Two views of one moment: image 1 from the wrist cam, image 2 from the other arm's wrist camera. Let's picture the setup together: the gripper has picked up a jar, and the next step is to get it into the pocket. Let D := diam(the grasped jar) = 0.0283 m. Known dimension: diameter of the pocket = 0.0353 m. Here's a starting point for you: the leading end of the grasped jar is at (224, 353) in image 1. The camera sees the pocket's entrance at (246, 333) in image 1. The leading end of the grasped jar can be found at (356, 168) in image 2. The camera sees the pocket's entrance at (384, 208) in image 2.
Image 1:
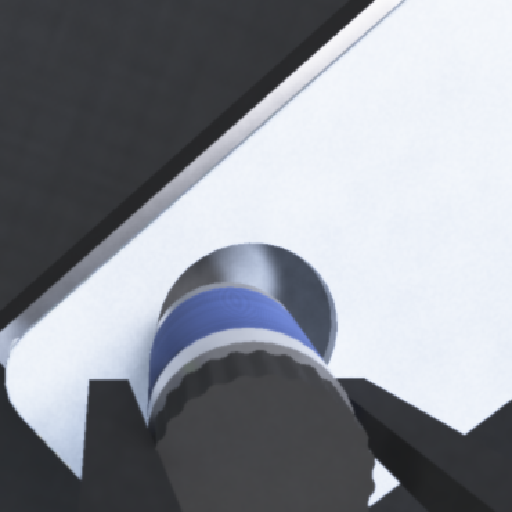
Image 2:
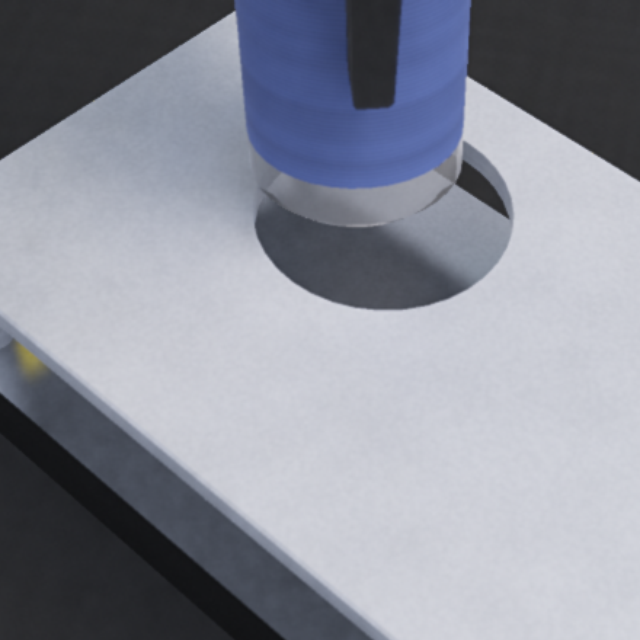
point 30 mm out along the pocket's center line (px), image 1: (289, 373)
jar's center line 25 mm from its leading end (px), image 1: (235, 389)
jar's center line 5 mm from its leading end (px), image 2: (356, 138)
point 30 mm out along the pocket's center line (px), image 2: (388, 33)
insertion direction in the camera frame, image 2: [-0.06, 0.60, 0.80]
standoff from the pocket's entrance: 3.1 mm
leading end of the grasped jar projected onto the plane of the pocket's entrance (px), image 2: (356, 184)
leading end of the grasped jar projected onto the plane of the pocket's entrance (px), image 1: (221, 349)
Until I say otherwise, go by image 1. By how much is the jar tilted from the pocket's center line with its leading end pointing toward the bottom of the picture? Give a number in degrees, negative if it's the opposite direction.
0
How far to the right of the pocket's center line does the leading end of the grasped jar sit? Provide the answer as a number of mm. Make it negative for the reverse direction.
-4.8
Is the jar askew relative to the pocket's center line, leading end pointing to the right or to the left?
right
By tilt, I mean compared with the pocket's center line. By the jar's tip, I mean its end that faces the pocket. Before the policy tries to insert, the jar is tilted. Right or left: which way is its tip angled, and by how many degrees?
Right, 8 degrees
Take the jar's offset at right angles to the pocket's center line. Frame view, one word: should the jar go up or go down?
up
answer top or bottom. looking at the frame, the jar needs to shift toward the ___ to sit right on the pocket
top
